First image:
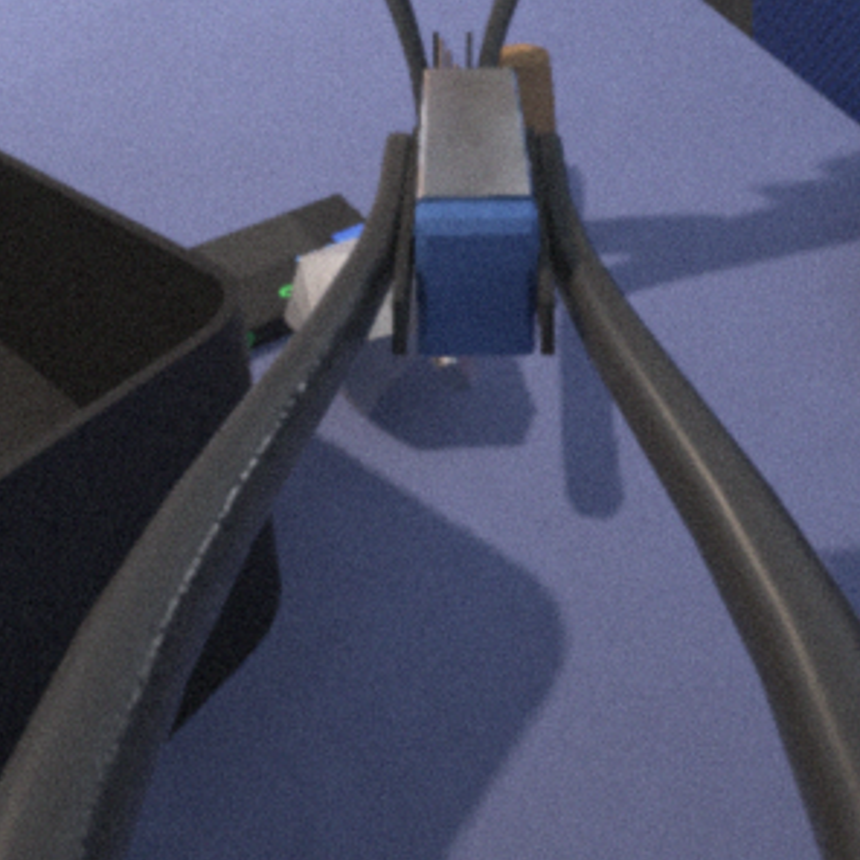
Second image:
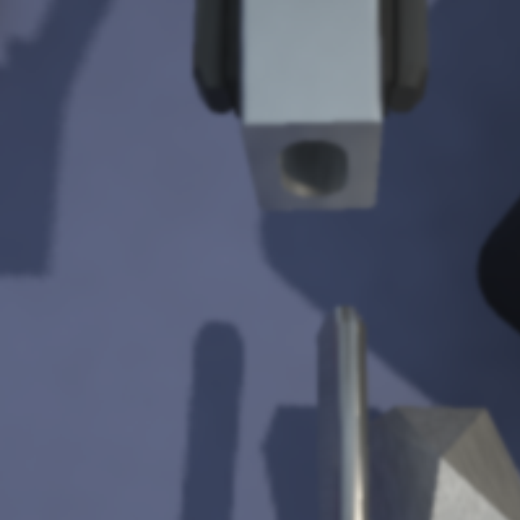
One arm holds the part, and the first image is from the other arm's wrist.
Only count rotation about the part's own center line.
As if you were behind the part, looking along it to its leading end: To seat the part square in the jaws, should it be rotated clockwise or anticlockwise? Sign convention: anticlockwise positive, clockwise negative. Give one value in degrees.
28.1
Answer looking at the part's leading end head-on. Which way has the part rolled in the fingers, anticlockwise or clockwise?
Anticlockwise
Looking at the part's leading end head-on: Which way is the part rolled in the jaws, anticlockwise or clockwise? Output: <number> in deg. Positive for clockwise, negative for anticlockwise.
-28.1
